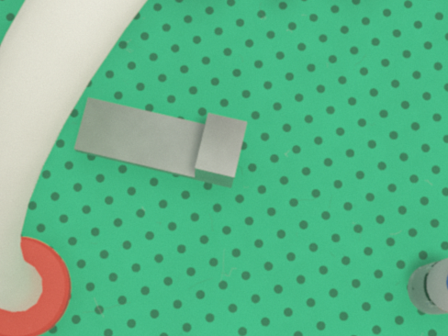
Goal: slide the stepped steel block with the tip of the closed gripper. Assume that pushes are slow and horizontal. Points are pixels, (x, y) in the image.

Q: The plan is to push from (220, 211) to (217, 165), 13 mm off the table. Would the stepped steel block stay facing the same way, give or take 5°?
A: No.
